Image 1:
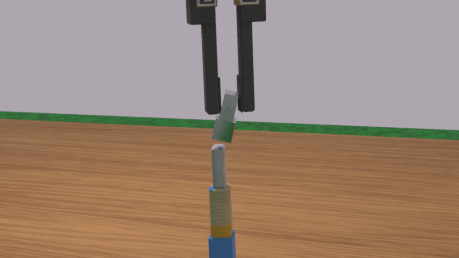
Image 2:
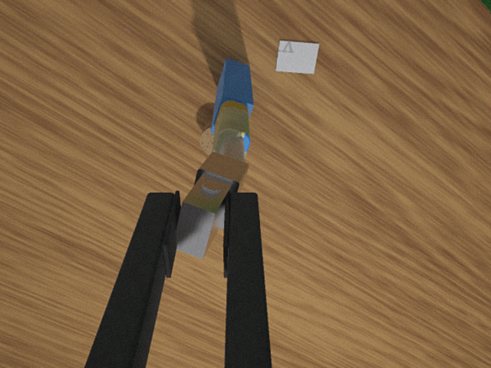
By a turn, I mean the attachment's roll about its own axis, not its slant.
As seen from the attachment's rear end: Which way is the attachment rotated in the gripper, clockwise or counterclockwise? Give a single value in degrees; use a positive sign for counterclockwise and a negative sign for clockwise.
-15
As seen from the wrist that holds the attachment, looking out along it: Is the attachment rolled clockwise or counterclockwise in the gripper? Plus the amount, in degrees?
15 deg clockwise
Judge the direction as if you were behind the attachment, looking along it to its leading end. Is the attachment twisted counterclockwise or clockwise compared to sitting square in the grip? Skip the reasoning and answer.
clockwise
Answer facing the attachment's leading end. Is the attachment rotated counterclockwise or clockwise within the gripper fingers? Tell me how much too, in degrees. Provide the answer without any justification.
15 deg counterclockwise
